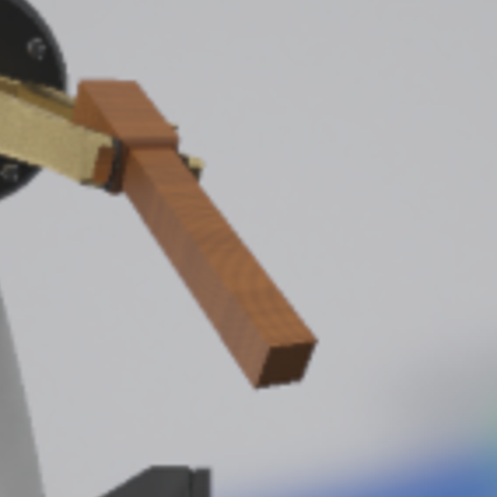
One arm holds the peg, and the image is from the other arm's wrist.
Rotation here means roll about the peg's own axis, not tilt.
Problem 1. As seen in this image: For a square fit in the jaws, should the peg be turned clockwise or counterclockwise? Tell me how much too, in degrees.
14° clockwise
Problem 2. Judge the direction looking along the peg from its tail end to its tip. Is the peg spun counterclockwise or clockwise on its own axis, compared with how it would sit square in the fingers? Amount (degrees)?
14° clockwise
